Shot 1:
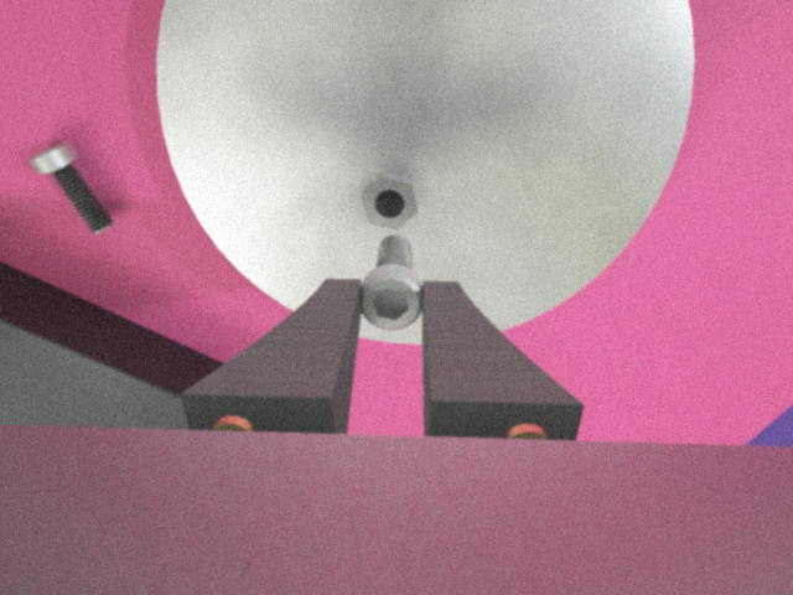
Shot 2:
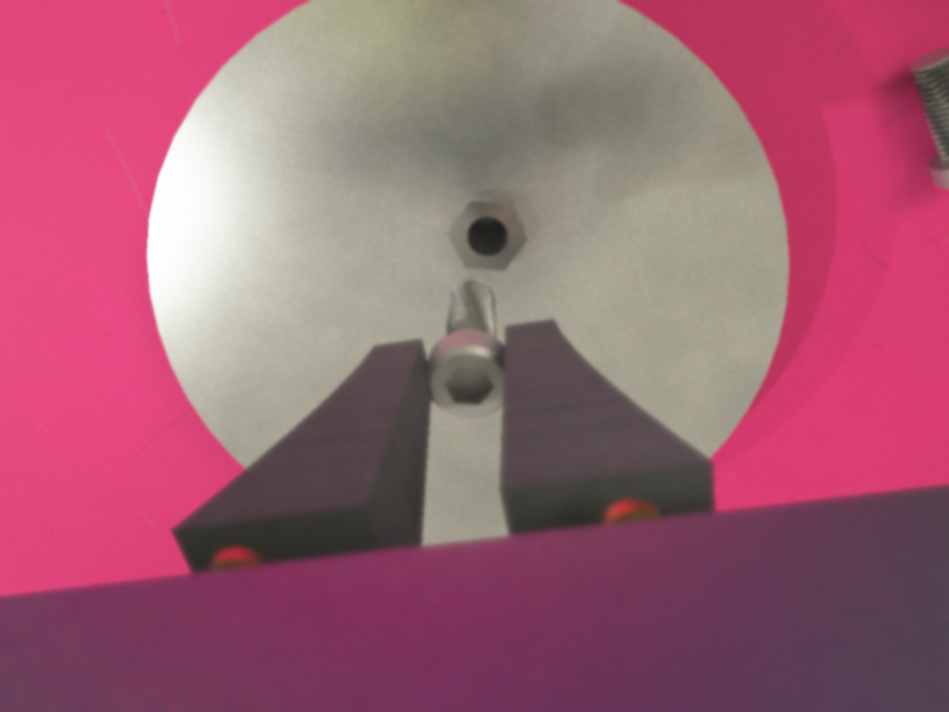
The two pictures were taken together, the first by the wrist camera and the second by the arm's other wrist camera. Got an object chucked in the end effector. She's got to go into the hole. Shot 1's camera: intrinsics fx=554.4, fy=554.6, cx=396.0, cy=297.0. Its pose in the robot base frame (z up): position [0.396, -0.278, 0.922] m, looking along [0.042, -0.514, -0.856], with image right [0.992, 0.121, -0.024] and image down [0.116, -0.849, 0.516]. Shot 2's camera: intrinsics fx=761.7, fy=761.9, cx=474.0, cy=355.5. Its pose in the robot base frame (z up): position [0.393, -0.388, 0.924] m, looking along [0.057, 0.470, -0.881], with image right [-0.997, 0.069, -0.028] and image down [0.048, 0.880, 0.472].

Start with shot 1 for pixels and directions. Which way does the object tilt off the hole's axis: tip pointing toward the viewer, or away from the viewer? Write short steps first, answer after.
Tip at (395, 249)
20 mm back along its center line: (392, 287)
If it were straight, that would be at (392, 292)
The difference has a component of 4.9 px toward the viewer
At about 4.24 px/mm, that's 4.9 / 4.24 = 1.2 mm
Its back end leans asin(1.2 / 20) = 3° that way, so its tip points away from the viewer
So: away

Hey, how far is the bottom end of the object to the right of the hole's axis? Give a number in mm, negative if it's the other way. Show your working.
Tip at (395, 249), hole at (389, 204)
Gap along the axis ≈ 29.3 mm
Pushed straight in, it lands at (397, 203)
Its miss has a component of 8.2 px to the right
Scale that way ≈ 3.57 px/mm
Offset = 8.2 / 3.57 = 2.3 mm
So: 2.3

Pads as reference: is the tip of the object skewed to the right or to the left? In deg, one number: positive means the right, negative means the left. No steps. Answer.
0
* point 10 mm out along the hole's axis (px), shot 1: (388, 218)
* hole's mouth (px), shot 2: (487, 236)
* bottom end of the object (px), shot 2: (472, 297)
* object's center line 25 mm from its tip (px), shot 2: (469, 377)
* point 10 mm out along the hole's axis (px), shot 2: (486, 254)
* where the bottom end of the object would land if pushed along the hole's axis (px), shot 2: (476, 240)

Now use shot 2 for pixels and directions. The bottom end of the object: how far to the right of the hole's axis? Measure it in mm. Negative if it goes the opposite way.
-2.2

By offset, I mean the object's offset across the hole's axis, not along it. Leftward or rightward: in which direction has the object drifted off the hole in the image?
Leftward

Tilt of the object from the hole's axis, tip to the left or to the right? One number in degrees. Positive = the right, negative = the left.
-1
